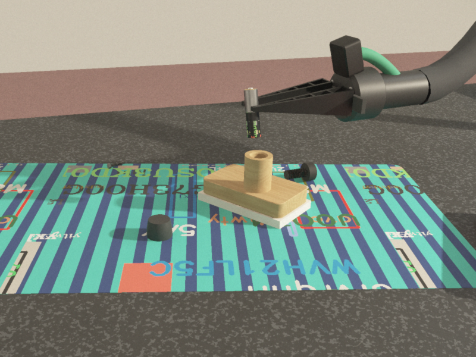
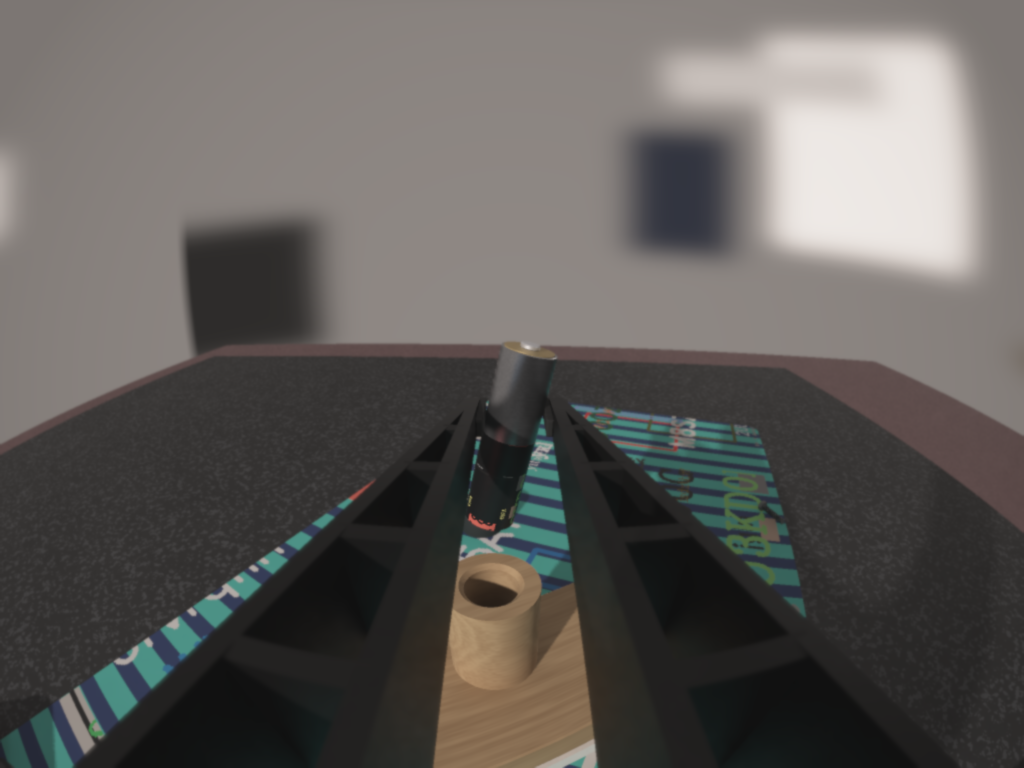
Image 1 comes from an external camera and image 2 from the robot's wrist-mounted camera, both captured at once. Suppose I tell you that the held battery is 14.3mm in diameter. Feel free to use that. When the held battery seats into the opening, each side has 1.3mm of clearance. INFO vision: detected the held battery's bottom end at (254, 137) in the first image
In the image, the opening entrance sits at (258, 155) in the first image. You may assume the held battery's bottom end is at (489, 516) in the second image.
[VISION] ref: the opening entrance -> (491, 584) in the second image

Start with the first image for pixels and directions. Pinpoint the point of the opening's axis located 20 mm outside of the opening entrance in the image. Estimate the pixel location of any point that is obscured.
(259, 137)
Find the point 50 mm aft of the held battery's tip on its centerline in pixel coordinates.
(250, 89)
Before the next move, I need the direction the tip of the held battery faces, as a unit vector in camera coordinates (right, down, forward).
[0.09, 0.97, 0.22]
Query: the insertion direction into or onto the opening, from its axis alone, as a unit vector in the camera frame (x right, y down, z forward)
[-0.03, 0.92, 0.40]
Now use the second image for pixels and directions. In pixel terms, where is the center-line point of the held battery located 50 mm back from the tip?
(529, 348)
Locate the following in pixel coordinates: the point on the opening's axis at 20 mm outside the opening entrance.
(489, 533)
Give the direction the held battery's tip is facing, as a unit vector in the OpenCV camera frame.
[-0.22, 0.94, 0.27]
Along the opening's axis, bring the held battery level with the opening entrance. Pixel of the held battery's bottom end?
(491, 569)
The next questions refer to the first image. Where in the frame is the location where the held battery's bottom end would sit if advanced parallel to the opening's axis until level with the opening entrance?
(253, 156)
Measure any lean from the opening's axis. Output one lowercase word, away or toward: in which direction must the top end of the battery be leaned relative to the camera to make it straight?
toward
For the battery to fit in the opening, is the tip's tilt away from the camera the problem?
No
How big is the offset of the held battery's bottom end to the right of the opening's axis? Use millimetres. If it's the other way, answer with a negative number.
-5.7
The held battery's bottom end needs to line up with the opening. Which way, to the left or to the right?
right
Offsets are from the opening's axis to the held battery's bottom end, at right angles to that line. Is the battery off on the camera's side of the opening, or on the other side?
the camera's side
